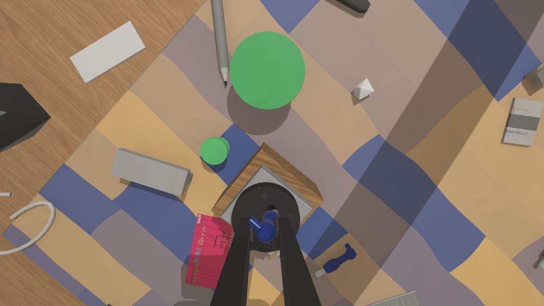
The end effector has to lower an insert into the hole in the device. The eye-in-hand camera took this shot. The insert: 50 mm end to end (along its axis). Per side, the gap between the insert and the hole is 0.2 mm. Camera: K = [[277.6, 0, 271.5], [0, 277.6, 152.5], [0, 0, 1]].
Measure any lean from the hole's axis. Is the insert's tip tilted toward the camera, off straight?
No.

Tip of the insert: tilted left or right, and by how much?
Right by 6°

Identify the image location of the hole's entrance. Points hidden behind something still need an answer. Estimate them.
[271, 208]

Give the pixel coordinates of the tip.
[274, 213]

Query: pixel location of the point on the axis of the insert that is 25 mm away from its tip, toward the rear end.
[270, 222]

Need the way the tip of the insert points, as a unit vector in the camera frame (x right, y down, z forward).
[0.12, -0.02, 0.99]

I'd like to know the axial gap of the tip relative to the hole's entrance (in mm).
10.1

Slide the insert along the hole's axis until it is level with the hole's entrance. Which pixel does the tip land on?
[274, 208]

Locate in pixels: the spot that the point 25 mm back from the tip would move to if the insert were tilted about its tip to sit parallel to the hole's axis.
[274, 227]

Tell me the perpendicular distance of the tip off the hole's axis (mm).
2.4

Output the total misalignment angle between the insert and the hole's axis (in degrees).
10
